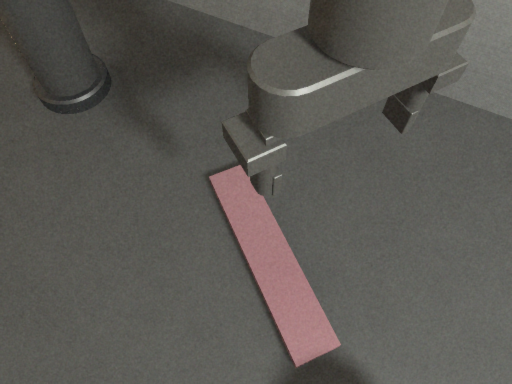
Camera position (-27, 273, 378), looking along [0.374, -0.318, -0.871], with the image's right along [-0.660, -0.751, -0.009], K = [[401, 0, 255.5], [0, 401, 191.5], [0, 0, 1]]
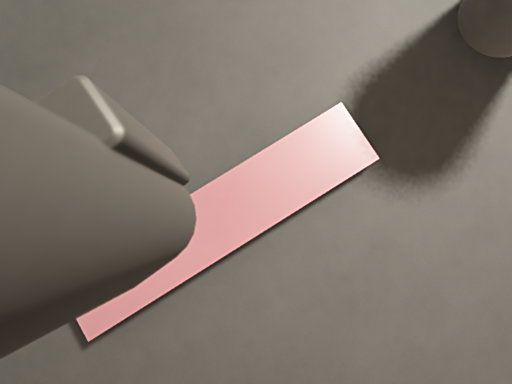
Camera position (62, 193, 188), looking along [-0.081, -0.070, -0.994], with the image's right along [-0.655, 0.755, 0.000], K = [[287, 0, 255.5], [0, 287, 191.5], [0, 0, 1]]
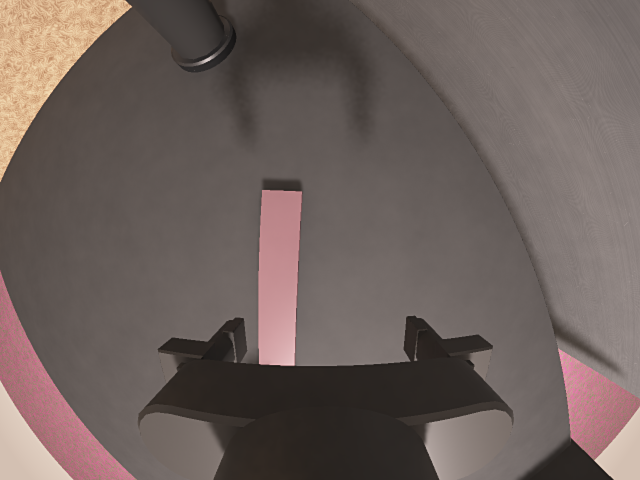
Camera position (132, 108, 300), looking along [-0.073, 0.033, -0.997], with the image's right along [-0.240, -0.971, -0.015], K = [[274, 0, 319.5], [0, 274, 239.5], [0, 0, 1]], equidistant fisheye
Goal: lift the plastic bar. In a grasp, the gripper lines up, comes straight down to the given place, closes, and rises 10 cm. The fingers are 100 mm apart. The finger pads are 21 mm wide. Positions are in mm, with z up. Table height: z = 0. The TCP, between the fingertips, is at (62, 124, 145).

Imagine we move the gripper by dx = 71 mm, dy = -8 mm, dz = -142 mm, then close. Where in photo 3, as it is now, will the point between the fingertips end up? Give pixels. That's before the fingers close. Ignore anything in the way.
(316, 219)

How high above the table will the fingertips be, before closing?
3 mm

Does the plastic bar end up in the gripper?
No
